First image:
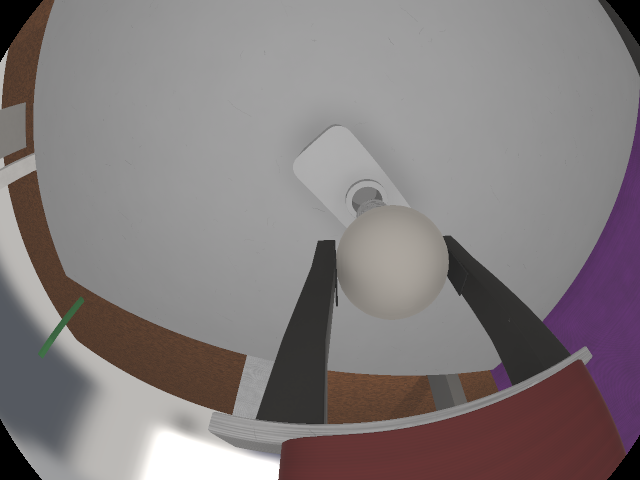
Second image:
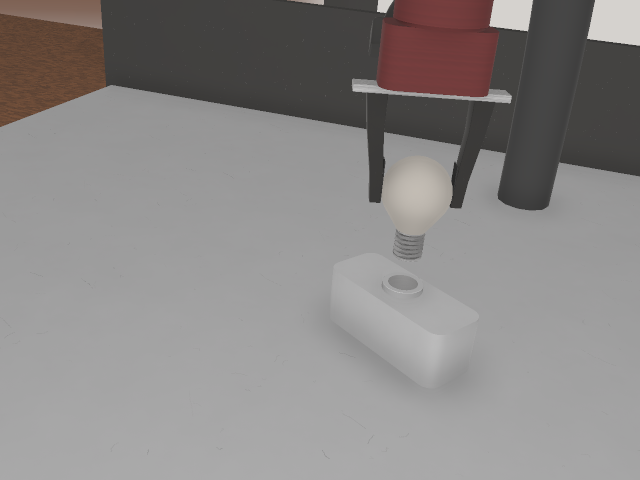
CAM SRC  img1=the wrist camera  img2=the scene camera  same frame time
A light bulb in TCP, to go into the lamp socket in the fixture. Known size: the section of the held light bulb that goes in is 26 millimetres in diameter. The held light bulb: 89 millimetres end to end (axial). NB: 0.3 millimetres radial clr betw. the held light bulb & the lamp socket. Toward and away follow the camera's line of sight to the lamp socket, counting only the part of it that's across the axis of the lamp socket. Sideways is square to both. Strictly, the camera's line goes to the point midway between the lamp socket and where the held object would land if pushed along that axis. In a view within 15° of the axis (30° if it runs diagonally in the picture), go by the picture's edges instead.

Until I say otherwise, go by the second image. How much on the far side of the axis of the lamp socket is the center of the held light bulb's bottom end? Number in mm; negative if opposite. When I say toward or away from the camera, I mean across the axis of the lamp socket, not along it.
0.0
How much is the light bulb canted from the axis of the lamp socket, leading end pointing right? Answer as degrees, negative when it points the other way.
0
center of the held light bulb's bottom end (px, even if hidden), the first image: (372, 214)
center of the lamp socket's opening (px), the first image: (367, 201)
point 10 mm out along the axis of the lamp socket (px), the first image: (369, 206)
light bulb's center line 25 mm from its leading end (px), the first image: (379, 230)
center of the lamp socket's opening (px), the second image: (403, 282)
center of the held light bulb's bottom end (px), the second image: (407, 255)
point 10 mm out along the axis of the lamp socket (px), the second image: (404, 272)
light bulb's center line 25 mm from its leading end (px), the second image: (410, 229)
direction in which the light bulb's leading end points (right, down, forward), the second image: [-0.07, 0.89, 0.45]
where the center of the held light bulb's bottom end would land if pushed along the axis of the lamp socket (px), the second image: (402, 282)
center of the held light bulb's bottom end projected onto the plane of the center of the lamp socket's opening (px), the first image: (367, 201)
